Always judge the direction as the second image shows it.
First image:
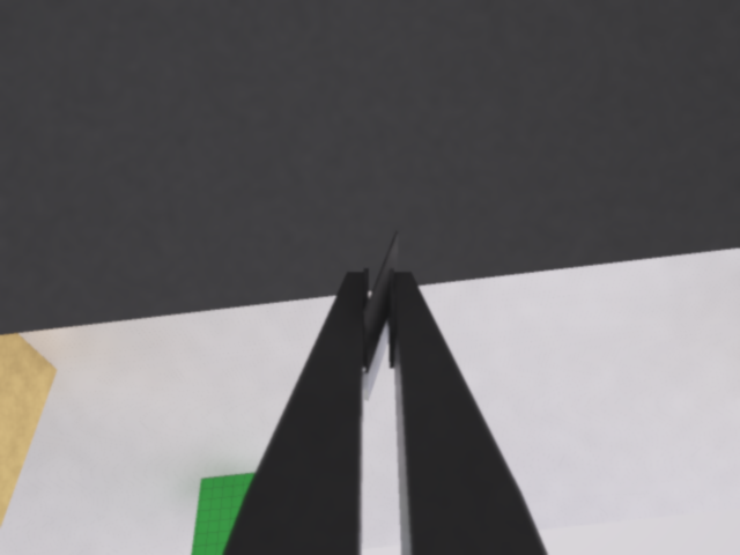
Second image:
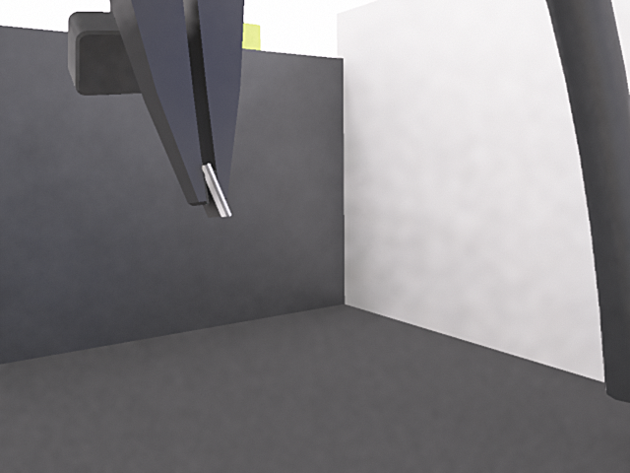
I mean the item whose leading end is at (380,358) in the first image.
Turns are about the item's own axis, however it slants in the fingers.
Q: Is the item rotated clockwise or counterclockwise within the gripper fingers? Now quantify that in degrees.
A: 15.8 degrees counterclockwise
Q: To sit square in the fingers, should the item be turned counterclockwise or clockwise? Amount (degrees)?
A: 15.8 degrees clockwise
